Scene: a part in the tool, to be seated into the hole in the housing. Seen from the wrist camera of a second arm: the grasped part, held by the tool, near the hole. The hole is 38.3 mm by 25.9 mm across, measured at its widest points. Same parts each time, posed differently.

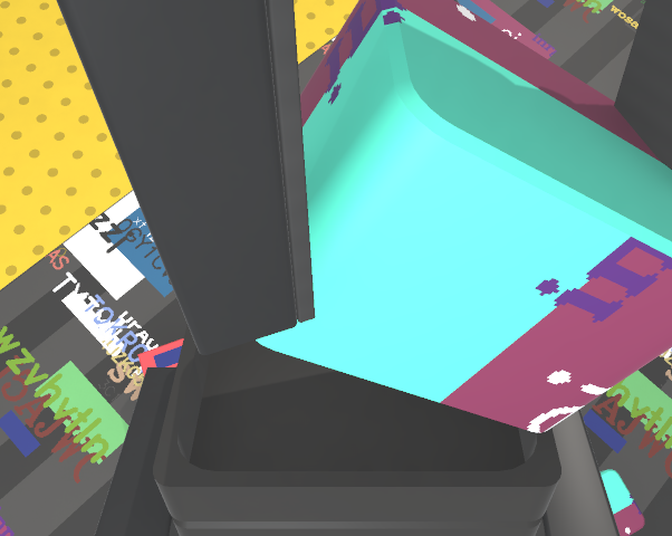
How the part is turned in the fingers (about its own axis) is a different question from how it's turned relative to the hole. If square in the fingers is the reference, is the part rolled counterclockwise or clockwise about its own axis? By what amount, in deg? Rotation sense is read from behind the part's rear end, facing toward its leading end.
clockwise, 24°

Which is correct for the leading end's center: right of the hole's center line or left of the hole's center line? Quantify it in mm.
right, 4.4 mm

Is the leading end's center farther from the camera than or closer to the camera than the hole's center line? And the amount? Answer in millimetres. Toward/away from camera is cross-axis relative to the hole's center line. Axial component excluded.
farther, 0.6 mm

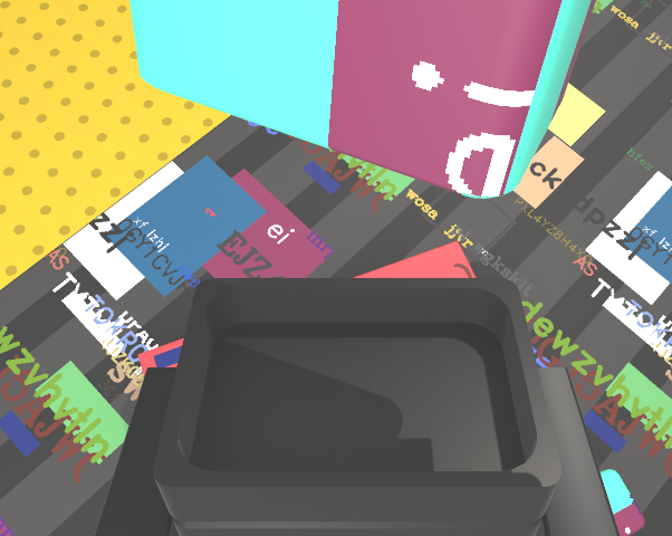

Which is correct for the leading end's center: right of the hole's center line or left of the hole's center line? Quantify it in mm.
right, 0.1 mm

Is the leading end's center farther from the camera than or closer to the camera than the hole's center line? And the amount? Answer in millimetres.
farther, 11.0 mm

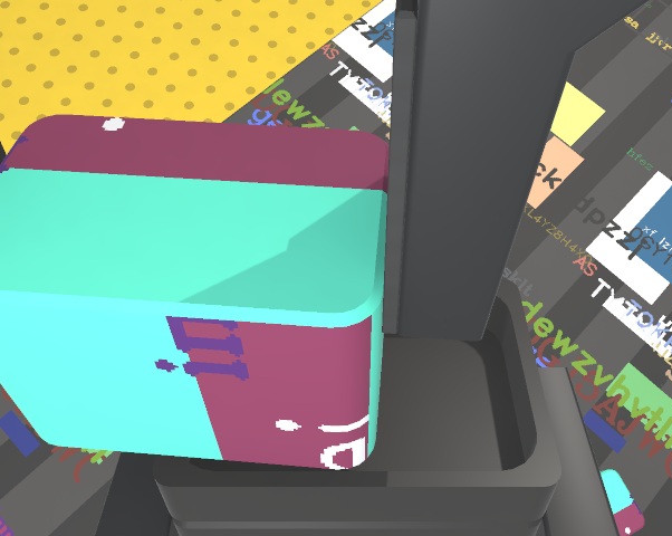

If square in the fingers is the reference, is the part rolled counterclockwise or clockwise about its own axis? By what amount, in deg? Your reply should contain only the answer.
0°

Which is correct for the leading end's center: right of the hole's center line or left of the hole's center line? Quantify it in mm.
left, 15.2 mm

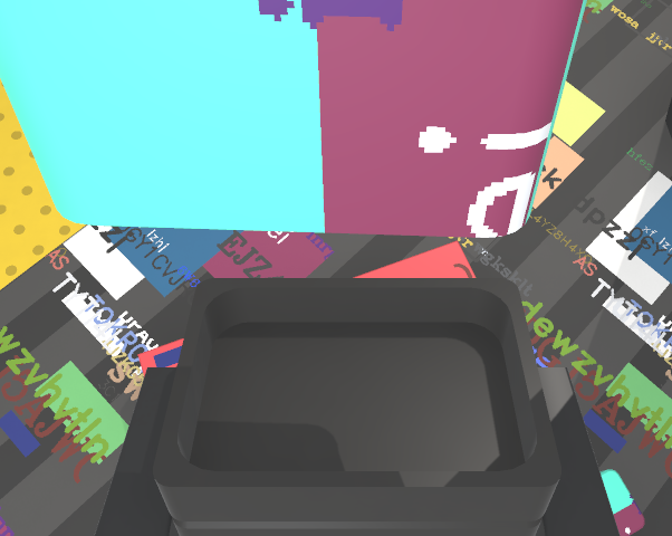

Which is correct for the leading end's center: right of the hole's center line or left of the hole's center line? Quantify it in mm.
left, 4.6 mm

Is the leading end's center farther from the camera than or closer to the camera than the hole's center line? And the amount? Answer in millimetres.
farther, 1.6 mm

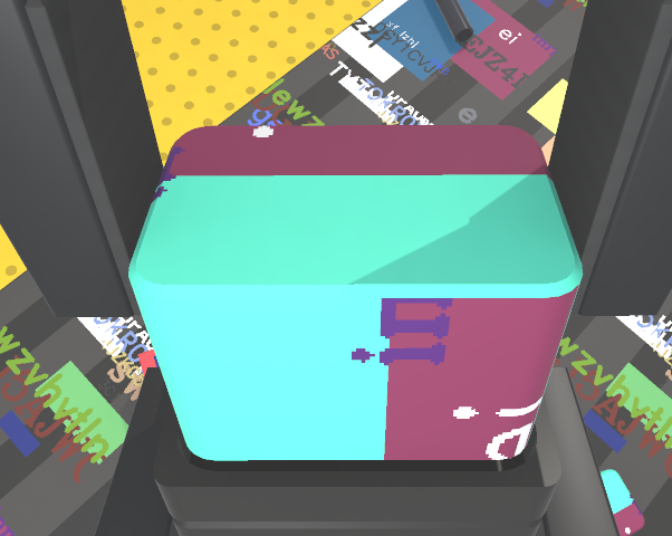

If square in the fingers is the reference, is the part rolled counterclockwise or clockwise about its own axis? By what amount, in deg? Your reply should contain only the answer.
0°

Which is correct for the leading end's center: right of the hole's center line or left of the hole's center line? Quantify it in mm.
0.0 mm

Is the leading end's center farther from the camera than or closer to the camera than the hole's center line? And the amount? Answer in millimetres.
closer, 0.6 mm

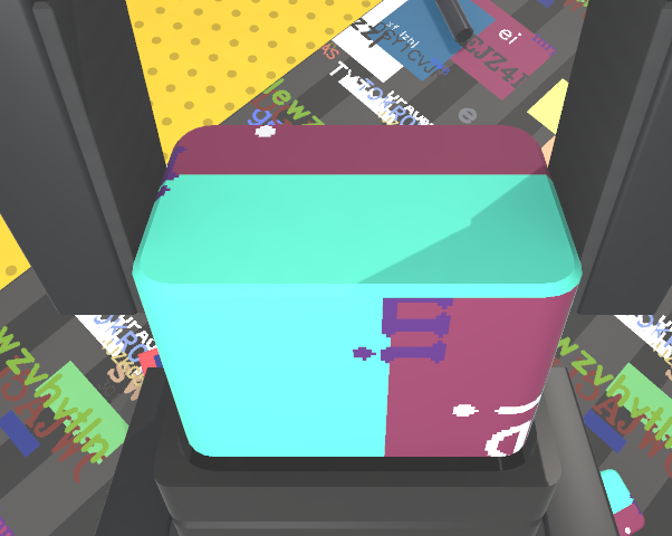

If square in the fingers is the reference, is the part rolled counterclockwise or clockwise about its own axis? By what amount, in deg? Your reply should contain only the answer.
0°

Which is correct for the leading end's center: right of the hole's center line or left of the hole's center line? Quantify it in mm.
0.0 mm

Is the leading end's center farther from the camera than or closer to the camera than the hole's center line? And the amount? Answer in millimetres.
0.0 mm

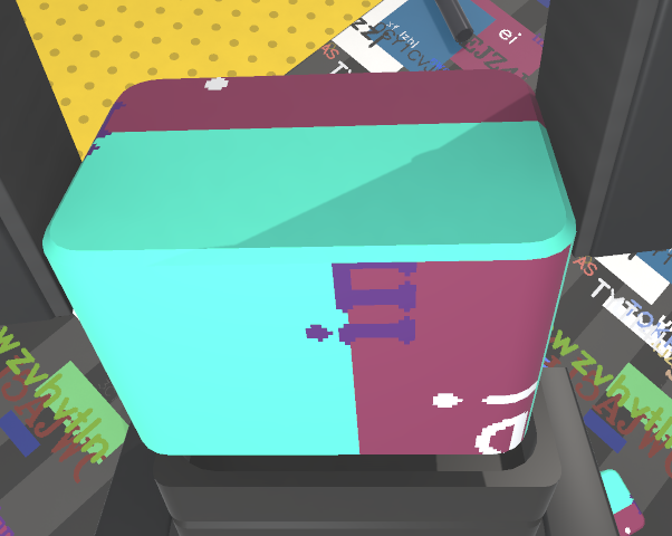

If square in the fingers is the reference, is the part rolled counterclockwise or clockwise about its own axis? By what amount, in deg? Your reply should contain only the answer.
clockwise, 8°

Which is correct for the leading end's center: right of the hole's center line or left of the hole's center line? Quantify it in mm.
left, 2.3 mm

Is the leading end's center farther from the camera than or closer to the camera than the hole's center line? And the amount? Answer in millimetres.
closer, 4.2 mm

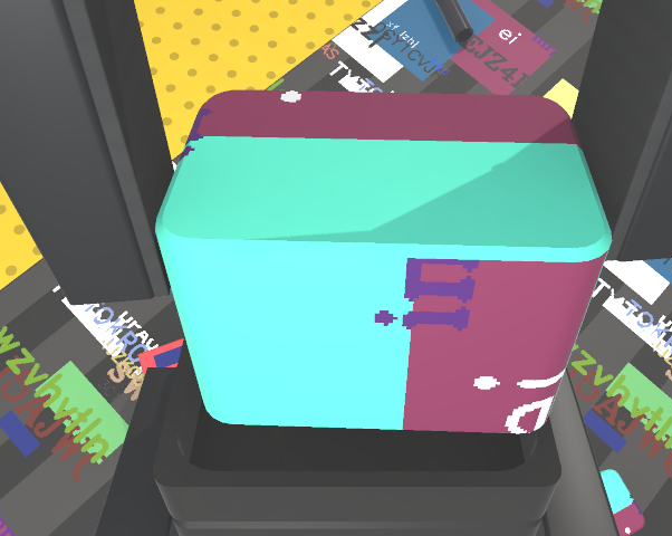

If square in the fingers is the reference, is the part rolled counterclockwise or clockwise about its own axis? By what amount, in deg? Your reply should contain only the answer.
clockwise, 8°

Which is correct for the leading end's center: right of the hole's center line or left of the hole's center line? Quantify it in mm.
right, 2.2 mm

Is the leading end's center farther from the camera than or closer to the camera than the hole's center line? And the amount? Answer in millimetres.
farther, 1.6 mm
